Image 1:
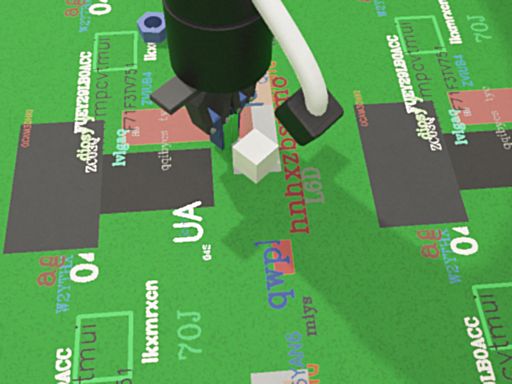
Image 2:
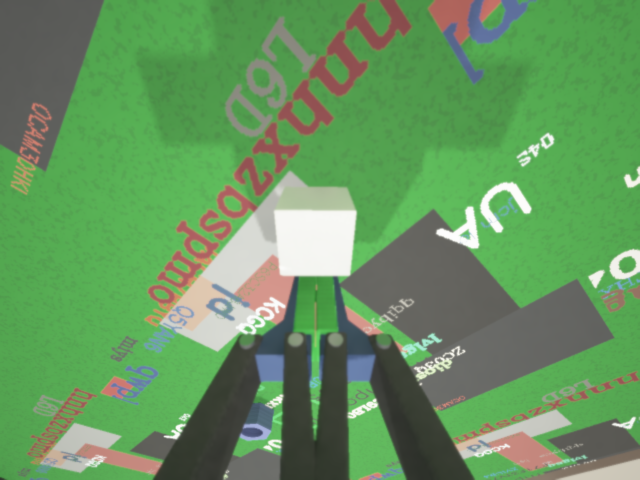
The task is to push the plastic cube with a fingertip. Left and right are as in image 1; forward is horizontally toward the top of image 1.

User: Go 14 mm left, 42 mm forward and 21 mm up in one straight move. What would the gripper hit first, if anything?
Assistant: Nothing
